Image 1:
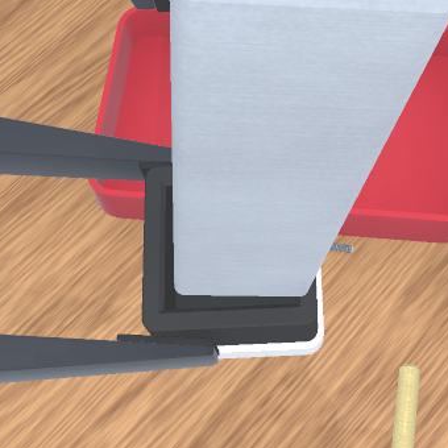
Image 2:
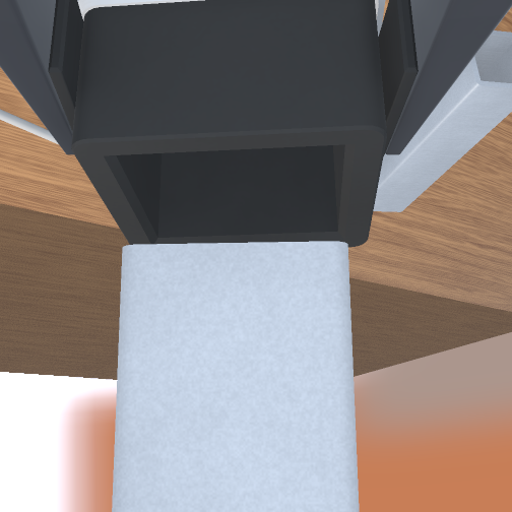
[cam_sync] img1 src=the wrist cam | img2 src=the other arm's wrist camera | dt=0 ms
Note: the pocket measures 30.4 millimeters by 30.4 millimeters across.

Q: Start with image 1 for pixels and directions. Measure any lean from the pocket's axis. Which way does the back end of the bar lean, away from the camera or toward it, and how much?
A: Toward the camera, 2 degrees.
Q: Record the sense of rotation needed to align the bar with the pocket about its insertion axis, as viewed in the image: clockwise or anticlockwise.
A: anticlockwise
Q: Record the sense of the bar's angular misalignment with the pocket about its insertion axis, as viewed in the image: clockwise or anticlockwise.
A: clockwise
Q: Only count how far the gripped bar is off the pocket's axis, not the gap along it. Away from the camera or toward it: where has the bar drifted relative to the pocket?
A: Toward it
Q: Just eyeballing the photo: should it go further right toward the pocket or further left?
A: It should go further left.
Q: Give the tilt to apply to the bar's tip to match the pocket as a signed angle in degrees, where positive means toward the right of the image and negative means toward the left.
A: +7°
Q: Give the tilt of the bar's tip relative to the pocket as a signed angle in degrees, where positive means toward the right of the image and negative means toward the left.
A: -7°
